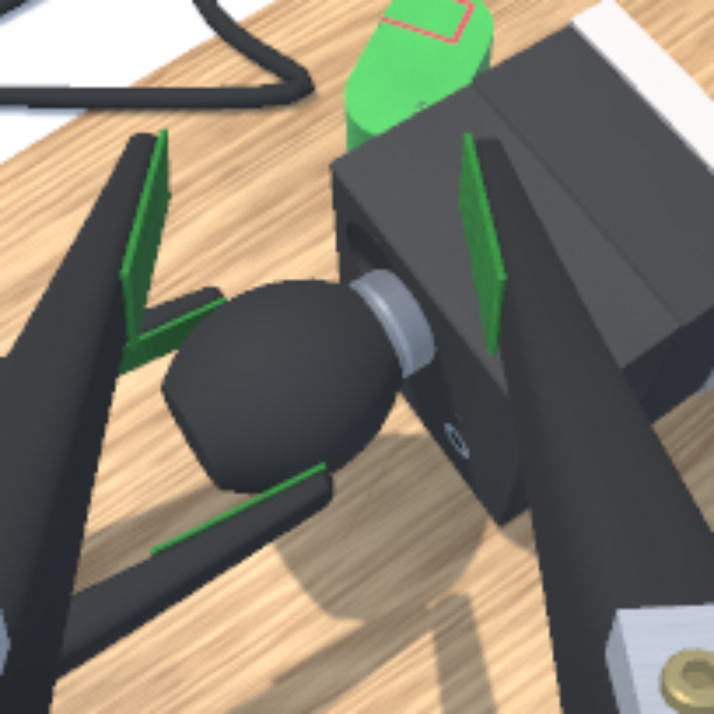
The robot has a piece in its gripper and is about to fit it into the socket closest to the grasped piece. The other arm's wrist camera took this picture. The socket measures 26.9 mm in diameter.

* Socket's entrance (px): (378, 274)
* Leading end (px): (405, 314)
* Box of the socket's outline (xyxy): [346, 222, 412, 326]
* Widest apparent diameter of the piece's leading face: 102 px
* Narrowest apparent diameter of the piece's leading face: 30 px
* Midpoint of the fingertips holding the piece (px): (274, 390)
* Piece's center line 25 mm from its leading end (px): (308, 370)
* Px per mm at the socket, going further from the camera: 1.1
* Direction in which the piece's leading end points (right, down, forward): [0.85, -0.46, 0.27]
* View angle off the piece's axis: 73°
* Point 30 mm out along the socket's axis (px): (264, 343)
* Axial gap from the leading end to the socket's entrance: 0.7 mm
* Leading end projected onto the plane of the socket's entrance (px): (408, 312)
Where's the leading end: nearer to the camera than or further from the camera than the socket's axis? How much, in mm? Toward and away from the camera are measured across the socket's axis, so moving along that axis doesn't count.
Can't tell exactly from this view: somewhere between 13.0 mm nearer and 1.0 mm further. A closer look or another angle would help.
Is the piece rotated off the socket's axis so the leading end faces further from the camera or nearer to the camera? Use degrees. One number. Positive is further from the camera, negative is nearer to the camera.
3
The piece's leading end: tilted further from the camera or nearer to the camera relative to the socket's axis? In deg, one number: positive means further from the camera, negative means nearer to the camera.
3
